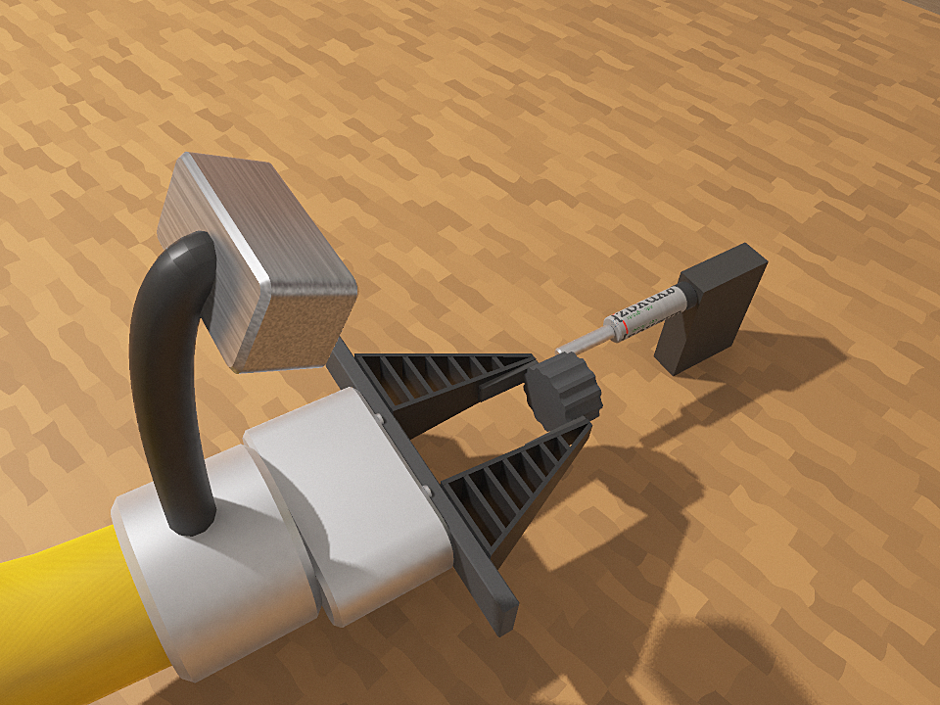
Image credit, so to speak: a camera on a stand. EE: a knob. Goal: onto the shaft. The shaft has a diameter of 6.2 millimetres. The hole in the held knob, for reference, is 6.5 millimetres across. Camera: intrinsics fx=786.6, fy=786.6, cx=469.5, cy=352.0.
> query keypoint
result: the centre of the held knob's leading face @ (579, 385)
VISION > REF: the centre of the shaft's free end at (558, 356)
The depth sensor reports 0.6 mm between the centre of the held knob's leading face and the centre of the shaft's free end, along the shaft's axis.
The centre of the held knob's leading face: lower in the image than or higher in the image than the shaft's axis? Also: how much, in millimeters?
14.0 mm lower
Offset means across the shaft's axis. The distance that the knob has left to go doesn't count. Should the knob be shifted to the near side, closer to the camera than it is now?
No
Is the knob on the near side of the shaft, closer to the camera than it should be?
Yes
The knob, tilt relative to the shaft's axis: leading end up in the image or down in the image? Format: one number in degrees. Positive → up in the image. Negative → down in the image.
-1
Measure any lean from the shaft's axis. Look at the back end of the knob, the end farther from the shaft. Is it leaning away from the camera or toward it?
Toward it
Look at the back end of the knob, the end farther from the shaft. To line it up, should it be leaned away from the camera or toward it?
Away
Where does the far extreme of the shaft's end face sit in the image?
(555, 357)
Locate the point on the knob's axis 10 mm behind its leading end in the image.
(558, 395)
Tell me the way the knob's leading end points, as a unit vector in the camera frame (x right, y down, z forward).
[0.85, -0.37, 0.38]
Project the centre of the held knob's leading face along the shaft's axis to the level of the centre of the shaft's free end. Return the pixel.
(580, 384)
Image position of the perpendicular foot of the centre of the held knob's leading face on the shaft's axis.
(556, 356)
